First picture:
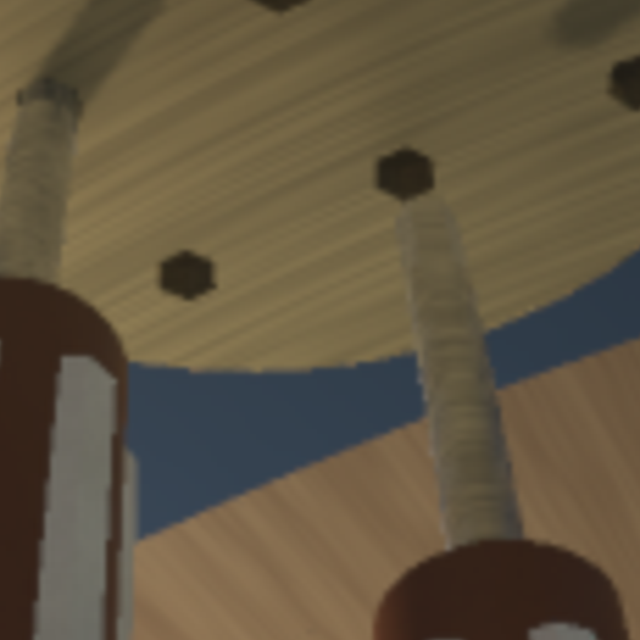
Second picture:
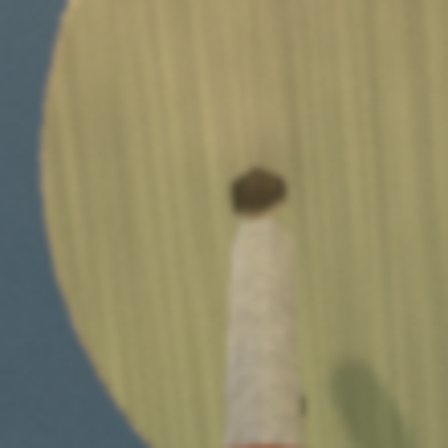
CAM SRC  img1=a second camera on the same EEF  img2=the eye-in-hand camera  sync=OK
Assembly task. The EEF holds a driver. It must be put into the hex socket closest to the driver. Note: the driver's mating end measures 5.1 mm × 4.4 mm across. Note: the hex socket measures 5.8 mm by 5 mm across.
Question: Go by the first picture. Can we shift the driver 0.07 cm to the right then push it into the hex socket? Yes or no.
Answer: No. That move goes the wrong way. Twist the driver 22° anticlockwise, as seen from its rear end. Move the driver 0.07 cm to the left. Then slide it straight in.
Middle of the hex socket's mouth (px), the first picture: (405, 174)
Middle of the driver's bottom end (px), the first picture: (425, 217)
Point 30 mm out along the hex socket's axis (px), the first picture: (450, 367)
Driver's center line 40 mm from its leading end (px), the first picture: (487, 552)
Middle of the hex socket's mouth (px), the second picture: (258, 195)
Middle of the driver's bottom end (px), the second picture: (262, 242)
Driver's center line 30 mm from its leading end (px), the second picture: (263, 419)
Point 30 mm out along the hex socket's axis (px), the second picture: (272, 358)
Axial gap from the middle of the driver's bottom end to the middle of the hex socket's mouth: 0.85 cm
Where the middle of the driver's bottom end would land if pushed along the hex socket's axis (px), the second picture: (259, 203)
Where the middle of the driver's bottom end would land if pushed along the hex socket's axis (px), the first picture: (413, 171)
